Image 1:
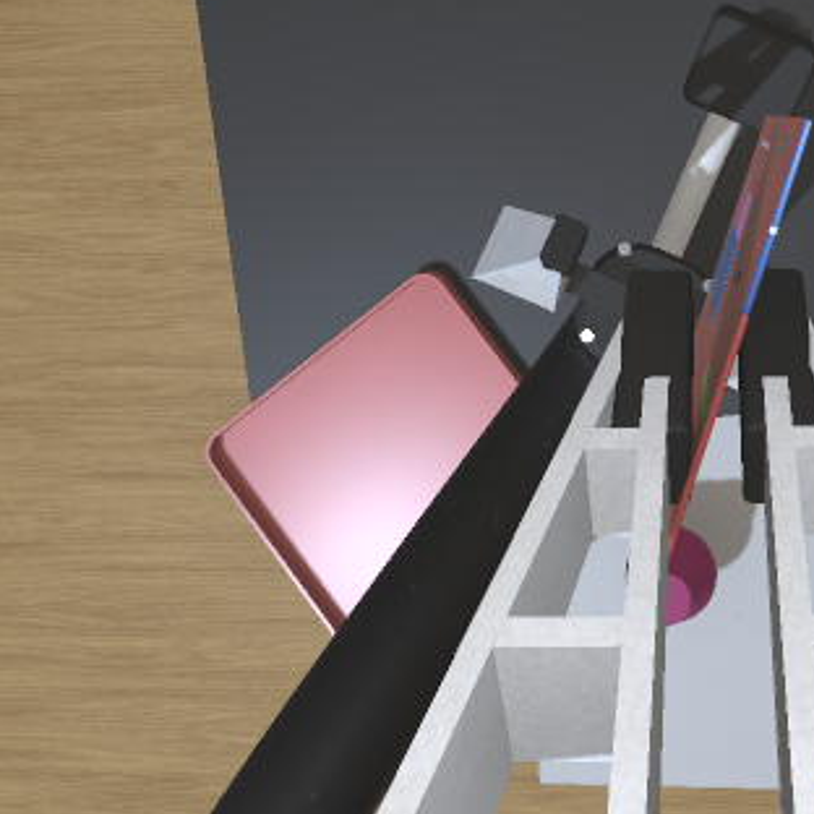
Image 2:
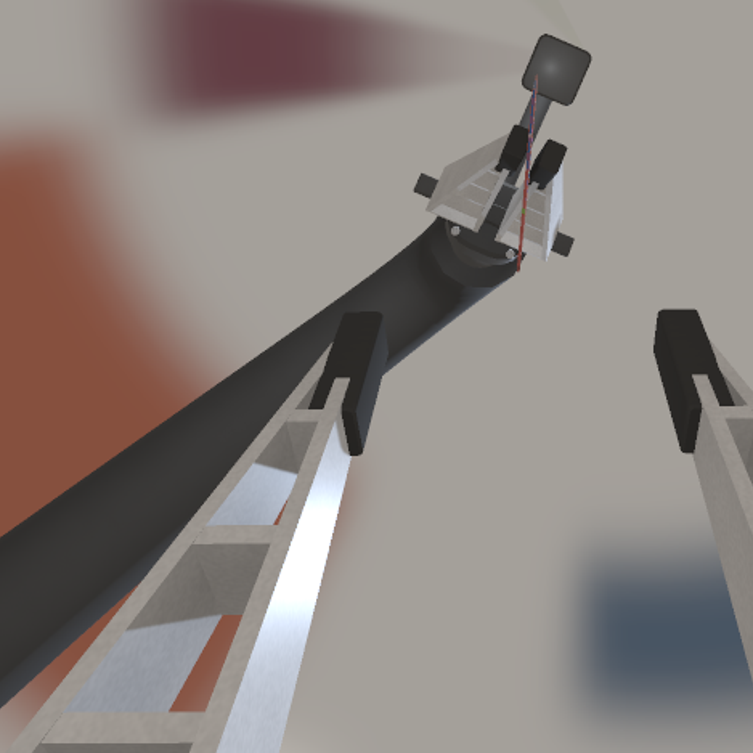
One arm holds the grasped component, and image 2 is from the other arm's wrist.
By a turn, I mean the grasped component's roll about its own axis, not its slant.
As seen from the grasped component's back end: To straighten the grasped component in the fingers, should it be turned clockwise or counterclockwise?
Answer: counterclockwise
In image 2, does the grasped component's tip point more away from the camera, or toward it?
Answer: toward
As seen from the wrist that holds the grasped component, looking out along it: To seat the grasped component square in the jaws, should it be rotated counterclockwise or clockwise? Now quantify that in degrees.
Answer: 18.8 degrees counterclockwise
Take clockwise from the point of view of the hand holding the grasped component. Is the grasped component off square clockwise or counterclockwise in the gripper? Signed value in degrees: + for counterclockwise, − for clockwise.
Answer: -18.8
